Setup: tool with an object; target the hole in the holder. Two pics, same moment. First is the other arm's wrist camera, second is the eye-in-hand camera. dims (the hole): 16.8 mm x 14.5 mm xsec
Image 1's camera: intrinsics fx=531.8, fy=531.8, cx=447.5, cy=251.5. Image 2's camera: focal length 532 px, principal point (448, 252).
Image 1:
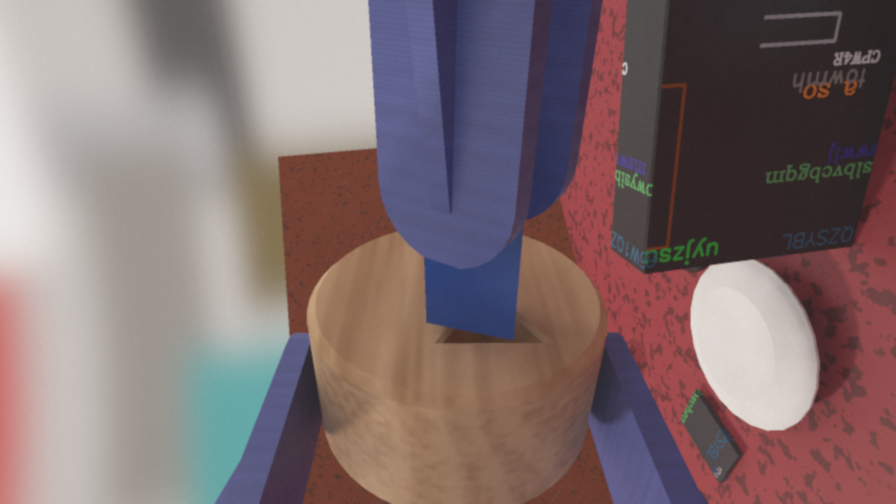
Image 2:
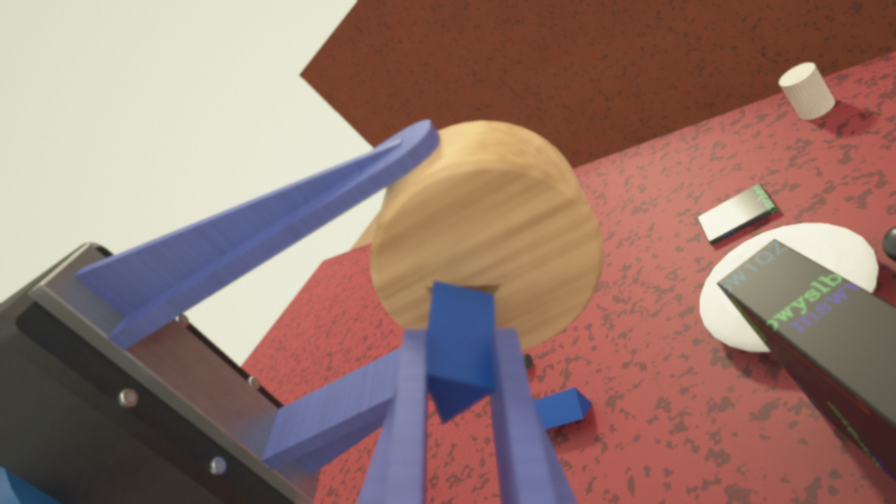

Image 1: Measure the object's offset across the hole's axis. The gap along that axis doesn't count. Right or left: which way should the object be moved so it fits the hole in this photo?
right
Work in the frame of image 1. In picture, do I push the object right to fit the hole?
Yes
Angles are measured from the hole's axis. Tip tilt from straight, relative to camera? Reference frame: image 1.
2° away from the camera.
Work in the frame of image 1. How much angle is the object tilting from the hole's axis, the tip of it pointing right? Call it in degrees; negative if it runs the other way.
1
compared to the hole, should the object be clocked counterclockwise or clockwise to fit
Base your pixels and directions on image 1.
counterclockwise
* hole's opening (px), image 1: (490, 321)
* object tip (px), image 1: (475, 315)
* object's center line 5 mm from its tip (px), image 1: (476, 291)
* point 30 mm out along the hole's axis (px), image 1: (501, 155)
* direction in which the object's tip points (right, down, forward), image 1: [0.00, 0.83, 0.55]
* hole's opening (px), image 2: (466, 304)
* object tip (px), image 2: (459, 301)
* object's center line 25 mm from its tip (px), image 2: (454, 378)
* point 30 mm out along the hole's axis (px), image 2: (468, 398)
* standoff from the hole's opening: 1.6 mm
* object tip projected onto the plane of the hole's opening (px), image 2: (459, 297)
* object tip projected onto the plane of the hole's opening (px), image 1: (475, 322)
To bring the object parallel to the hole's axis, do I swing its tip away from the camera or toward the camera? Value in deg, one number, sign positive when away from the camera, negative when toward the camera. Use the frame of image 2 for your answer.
0
